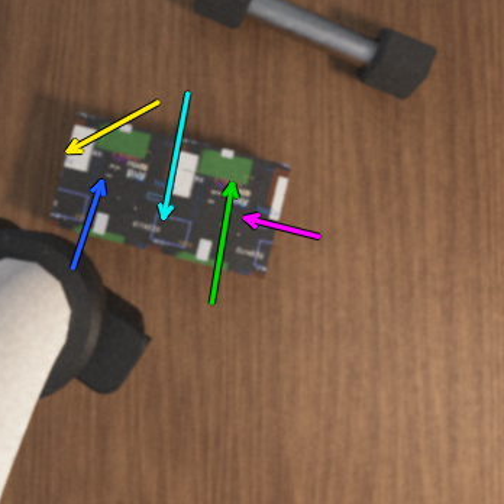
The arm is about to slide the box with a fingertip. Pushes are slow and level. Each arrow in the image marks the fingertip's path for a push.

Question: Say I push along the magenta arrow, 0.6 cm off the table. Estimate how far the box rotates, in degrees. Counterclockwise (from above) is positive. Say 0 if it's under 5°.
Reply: 0
